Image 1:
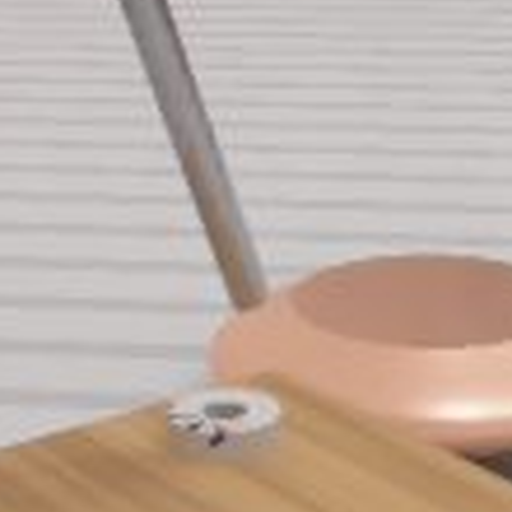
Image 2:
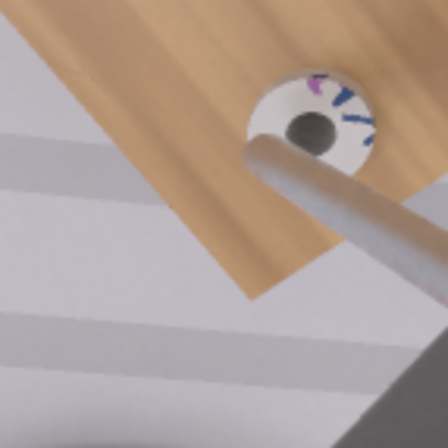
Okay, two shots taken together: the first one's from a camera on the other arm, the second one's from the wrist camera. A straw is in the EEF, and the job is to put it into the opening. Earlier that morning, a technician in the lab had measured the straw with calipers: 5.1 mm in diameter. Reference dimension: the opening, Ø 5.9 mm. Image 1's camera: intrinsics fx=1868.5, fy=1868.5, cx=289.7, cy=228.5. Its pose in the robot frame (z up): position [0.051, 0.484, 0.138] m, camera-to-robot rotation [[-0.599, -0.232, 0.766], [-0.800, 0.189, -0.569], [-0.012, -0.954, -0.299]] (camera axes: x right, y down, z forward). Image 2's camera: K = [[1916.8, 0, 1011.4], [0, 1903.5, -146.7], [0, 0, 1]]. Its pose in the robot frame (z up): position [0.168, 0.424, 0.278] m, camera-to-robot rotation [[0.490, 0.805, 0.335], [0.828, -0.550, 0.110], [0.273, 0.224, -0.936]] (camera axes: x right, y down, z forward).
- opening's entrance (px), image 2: (311, 134)
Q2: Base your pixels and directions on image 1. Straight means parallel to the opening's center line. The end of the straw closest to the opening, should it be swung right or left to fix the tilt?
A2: It should be swung left.
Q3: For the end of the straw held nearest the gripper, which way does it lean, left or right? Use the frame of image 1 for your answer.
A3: left
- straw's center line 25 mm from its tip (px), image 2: (317, 187)
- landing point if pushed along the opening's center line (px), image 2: (278, 105)
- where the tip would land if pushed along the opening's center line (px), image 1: (253, 421)
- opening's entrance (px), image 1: (224, 410)
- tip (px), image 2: (266, 155)
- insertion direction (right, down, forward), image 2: [-0.27, -0.22, 0.94]
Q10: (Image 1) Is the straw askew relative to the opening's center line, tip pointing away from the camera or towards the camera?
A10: away
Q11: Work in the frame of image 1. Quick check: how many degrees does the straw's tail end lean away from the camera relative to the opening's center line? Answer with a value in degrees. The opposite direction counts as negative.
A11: -13.3
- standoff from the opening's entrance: 16 mm
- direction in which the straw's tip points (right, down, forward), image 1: [0.28, 0.82, 0.50]
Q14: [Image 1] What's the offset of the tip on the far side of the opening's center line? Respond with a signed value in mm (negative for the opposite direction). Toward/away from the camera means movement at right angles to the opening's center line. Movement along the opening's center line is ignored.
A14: -4
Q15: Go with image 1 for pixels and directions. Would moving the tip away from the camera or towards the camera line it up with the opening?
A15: away
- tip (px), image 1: (251, 298)
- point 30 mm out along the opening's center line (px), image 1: (218, 183)
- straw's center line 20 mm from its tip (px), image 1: (201, 161)
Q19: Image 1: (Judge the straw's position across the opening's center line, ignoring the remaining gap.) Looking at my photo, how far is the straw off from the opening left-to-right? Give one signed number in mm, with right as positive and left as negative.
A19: +4 mm
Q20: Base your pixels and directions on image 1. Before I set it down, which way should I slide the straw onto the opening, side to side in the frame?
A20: Left
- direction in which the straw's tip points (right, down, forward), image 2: [-0.54, 0.00, 0.84]
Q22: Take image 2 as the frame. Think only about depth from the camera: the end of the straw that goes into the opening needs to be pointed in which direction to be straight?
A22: Toward the camera
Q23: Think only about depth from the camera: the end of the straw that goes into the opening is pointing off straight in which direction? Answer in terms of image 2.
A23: Away from the camera
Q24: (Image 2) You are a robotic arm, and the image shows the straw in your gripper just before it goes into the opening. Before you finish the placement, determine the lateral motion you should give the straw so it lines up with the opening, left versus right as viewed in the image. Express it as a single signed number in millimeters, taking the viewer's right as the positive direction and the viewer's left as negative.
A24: +4 mm
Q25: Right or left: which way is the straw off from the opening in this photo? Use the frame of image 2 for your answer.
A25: It's off to the left.
